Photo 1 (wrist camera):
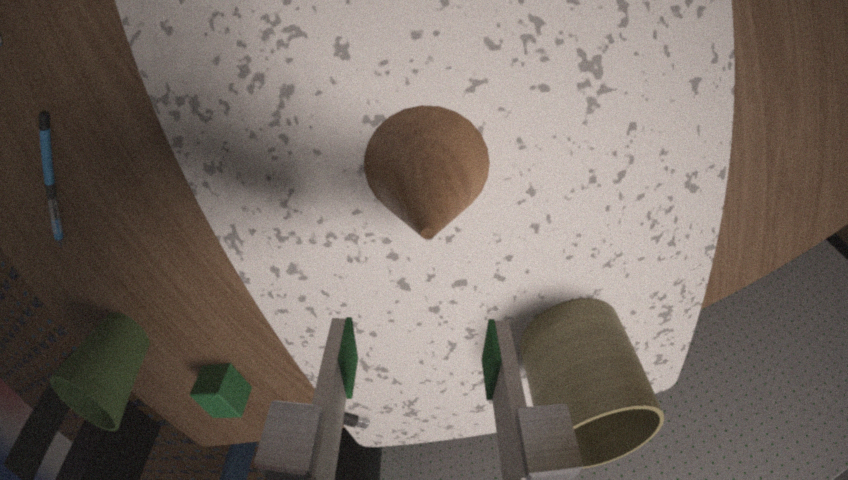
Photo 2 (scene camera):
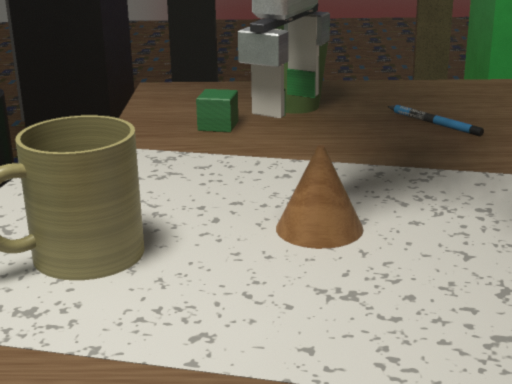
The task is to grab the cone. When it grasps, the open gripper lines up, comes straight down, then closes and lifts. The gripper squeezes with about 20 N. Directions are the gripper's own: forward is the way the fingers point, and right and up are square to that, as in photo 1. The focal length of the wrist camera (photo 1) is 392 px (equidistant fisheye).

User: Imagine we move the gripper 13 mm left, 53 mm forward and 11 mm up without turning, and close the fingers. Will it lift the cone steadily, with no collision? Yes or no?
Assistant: No

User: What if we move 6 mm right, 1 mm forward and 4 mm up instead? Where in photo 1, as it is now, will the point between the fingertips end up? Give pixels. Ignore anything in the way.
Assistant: (436, 331)

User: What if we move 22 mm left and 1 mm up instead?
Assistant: (362, 337)

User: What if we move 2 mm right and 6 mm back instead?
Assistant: (425, 351)

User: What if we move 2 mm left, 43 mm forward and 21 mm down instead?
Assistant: (415, 303)
